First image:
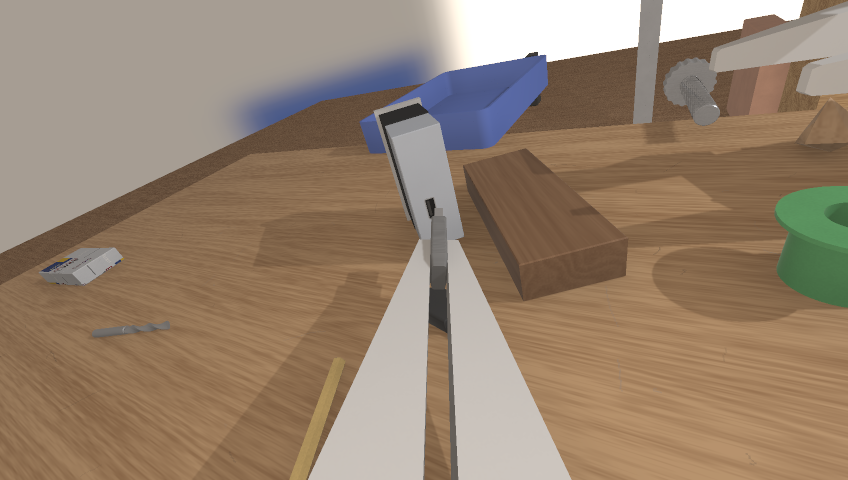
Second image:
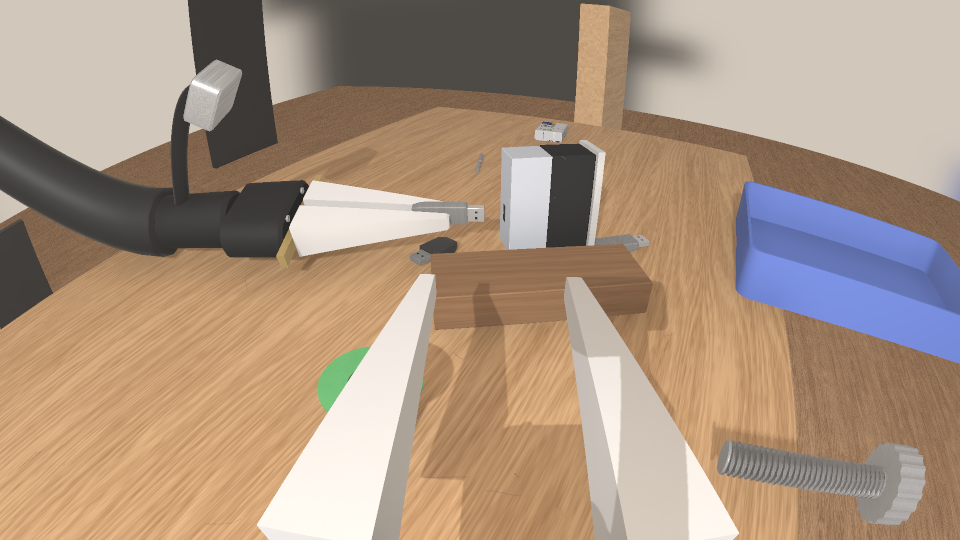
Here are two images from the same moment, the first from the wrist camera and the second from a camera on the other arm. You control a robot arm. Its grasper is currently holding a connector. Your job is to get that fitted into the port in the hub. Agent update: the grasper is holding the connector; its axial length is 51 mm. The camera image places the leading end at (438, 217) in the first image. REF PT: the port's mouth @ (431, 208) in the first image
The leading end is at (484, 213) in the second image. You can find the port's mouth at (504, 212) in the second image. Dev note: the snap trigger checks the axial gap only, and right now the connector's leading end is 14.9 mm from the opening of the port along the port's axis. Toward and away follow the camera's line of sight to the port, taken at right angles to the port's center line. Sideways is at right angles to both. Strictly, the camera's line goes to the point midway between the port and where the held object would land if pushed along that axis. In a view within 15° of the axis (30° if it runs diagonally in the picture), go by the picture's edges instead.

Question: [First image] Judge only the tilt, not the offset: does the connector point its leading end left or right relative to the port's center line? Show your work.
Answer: Leading end at (438, 217)
50 mm back along its center line: (438, 276)
If it were straight, that would be at (466, 269)
The difference has a component of 28.1 px left
At about 2.36 px/mm, that's 28.1 / 2.36 = 11.9 mm
Its rear end leans asin(11.9 / 50) = 14° that way, so its leading end points right
=> Right

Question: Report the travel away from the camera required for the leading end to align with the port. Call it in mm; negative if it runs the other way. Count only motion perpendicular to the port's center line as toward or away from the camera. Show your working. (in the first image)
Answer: The first image: leading end at (438, 217), port at (431, 208)
The second image: leading end at (484, 213), port at (504, 212)
Let g be the gap along the axis, d the offset away from the first image's camera, and s the offset to the right in the first image
s ≈ 1.0 mm
In the first image it looks 6.1 mm out along the axis: 0.47 g + 0.88 d = 6.1
In the second image it looks 14.1 mm out along the axis: 0.97 g + 0.06 d - 0.25 s = 14.1
Solving: g = 14.9 mm, d = -1.0 mm
=> 1.0

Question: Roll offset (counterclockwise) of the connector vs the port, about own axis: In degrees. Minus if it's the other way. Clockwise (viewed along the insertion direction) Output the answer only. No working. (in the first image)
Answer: -14
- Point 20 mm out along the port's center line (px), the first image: (439, 223)
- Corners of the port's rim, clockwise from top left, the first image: (424, 200), (433, 197), (437, 216), (429, 218)
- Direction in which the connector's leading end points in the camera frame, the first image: [0.04, -0.54, 0.84]
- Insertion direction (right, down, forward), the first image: [-0.20, -0.48, 0.86]
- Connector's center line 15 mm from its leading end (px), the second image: (463, 213)
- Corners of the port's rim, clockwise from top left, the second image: (503, 203), (505, 206), (504, 221), (503, 219)
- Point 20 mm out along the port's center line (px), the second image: (477, 215)
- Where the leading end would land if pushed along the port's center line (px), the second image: (504, 211)
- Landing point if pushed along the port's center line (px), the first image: (432, 206)

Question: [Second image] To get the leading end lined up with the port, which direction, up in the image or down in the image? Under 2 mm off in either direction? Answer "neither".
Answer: neither

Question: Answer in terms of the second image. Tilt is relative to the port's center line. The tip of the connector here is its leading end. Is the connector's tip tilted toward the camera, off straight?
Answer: Yes.

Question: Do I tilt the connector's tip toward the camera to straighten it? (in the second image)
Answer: No.
